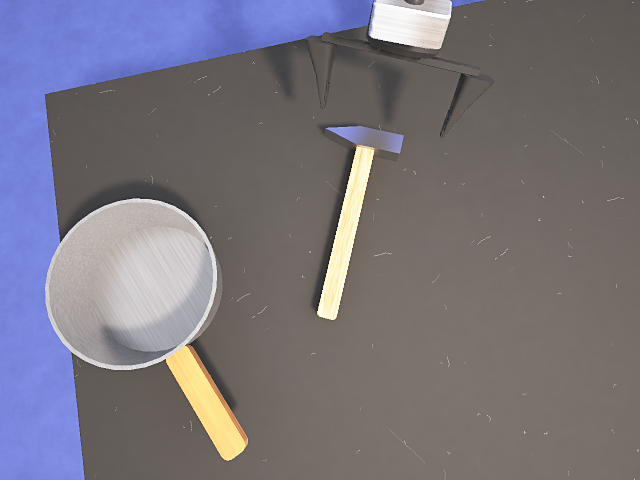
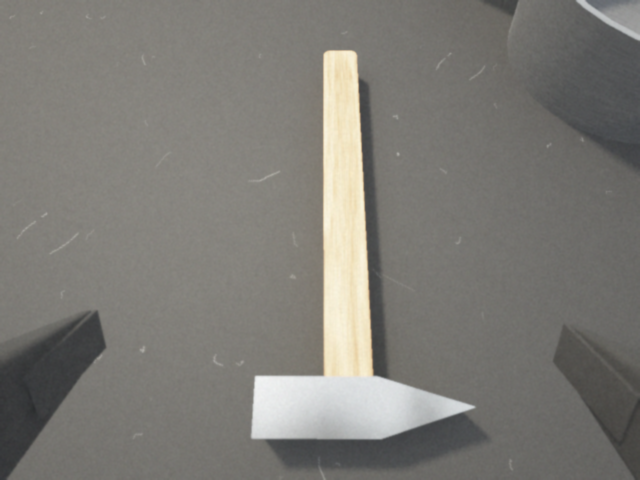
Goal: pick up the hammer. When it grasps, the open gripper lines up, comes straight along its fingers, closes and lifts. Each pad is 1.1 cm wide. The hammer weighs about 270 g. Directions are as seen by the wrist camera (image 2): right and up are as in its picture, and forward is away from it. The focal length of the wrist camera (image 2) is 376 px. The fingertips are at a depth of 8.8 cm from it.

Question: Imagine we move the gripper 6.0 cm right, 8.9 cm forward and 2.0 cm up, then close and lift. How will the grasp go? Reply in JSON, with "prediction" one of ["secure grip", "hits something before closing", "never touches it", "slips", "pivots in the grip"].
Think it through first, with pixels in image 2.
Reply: Open fingertips: (337, 241) and (565, 247)
Their height above the table: 1.3 cm
Way in: a finger hits the hammer at (335, 259).
Answer: {"prediction": "hits something before closing"}
